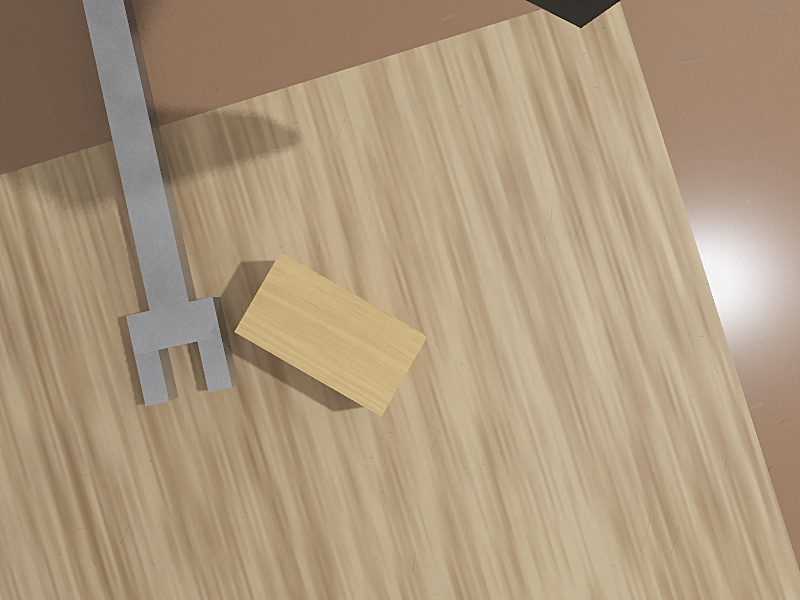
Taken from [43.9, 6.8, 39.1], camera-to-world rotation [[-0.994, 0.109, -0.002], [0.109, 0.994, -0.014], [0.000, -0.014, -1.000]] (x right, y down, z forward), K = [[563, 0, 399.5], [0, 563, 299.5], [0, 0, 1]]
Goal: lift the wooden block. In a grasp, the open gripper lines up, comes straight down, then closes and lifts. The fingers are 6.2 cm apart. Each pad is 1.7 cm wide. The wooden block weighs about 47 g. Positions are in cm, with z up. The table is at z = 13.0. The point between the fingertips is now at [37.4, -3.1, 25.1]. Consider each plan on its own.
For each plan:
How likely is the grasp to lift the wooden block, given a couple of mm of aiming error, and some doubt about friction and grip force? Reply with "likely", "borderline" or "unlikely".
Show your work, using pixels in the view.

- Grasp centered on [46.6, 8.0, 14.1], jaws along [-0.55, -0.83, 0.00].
Open fingertips: [311, 401] and [375, 276]
Their height above the table: 1.1 cm
Way in: clear.
The fingers overlap it by 2.0 cm from their tips.
Width at the pads: 3.7 cm
Once gripped, the pads press on it head-on.
Weight: about 47 g
Center of mass: [334, 333], 0.4 cm horizontally from the middle of where it's gripped
The pads can hold that.
Answer: likely

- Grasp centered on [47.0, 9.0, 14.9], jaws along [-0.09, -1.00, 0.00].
Open fingertips: [333, 294] and [336, 438]
Their height above the table: 1.9 cm
Way in: a finger hits the wooden block at [309, 289].
Answer: unlikely
